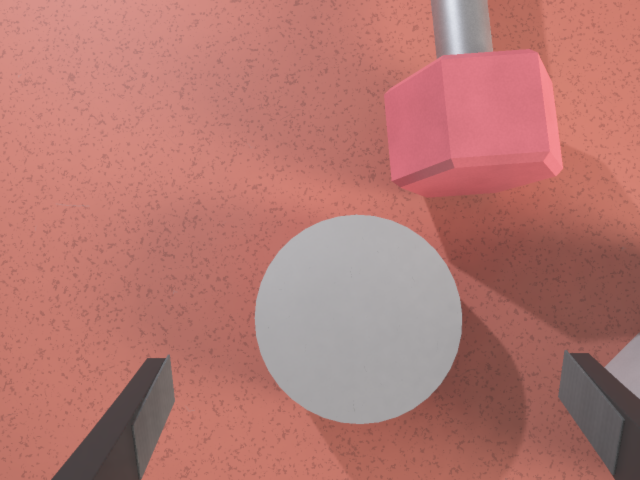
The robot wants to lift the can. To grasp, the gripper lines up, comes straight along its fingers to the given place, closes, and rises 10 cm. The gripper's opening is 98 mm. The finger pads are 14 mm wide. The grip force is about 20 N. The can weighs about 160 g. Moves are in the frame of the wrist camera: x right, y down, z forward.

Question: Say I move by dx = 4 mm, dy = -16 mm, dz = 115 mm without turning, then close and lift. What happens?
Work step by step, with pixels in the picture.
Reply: Open fingertips: [248, 281] and [461, 278]
Their height above the table: 9 mm
Way in: clear.
The fingers overlap it by 32 mm from their tips.
Width at the pads: 84 mm
Once gripped, the pads press on it head-on.
Weight: about 160 g
Center of mass: [355, 316]
The pads can hold that.
Answer: It's held firmly, and lifts cleanly.

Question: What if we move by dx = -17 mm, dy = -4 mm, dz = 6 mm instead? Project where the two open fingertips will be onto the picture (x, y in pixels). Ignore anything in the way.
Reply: [113, 358] and [485, 354]

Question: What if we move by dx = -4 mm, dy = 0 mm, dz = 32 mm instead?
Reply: [188, 352] and [504, 348]

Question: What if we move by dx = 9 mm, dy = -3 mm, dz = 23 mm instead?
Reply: [222, 349] and [556, 345]

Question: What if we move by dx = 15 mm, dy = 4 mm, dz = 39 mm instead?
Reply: [249, 360] and [553, 357]

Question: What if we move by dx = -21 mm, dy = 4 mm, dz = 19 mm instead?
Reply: [116, 377] and [459, 373]

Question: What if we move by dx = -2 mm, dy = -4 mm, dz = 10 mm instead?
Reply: [174, 354] and [537, 349]
